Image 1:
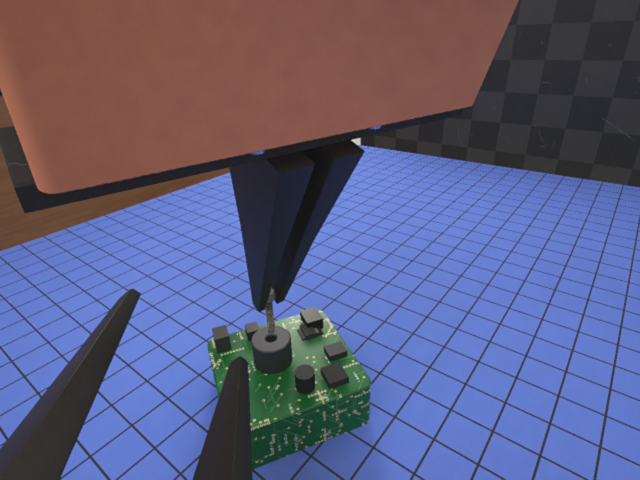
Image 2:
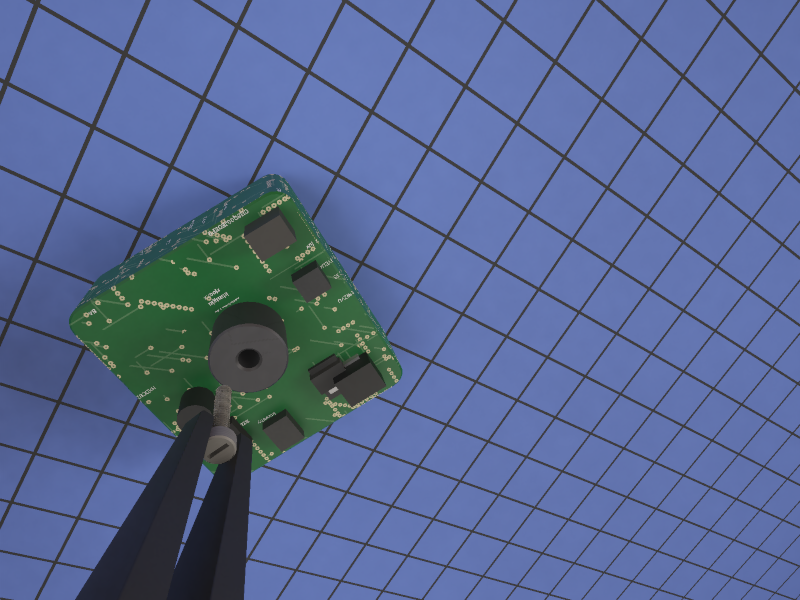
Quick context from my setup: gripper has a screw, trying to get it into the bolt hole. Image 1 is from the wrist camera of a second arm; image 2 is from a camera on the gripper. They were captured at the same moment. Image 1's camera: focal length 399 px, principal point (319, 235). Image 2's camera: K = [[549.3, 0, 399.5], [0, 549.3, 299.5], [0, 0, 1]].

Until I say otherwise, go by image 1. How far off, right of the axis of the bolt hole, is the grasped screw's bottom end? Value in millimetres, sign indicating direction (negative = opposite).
0.6
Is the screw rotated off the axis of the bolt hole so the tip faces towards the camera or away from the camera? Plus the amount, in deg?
0°
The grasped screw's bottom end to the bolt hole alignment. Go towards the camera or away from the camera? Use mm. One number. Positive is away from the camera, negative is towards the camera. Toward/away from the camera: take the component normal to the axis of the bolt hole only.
5.2
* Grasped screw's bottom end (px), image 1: (271, 331)
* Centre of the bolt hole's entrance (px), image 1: (270, 337)
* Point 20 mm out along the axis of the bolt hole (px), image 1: (266, 297)
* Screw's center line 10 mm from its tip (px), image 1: (269, 310)
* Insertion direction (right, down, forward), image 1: [0.03, 0.89, 0.45]
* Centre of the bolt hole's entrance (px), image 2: (248, 360)
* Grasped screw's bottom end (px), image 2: (223, 391)
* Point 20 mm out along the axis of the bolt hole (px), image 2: (247, 415)
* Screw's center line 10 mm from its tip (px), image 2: (220, 421)
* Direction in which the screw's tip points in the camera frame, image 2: [-0.24, -0.38, 0.89]
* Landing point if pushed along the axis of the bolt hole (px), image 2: (225, 371)
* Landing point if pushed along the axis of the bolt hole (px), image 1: (273, 346)
